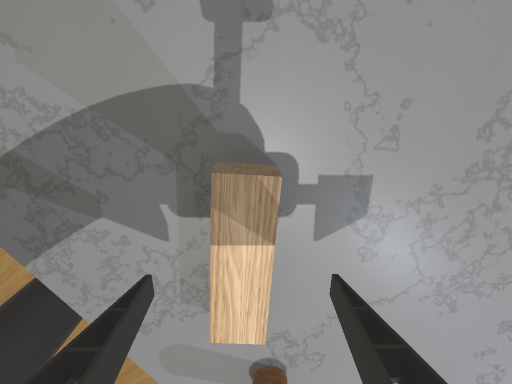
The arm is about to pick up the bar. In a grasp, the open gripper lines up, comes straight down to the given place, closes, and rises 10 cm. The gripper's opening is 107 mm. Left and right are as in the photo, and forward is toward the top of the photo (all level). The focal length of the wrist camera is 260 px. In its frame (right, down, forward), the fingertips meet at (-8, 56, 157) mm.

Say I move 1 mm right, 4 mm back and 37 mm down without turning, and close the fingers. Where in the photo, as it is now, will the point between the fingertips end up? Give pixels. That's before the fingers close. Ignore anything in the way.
(245, 256)

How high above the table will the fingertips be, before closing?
10 mm

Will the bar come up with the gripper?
Yes.

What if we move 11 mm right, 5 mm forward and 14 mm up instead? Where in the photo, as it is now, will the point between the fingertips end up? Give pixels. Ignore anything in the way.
(262, 294)

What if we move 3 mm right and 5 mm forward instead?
(246, 278)
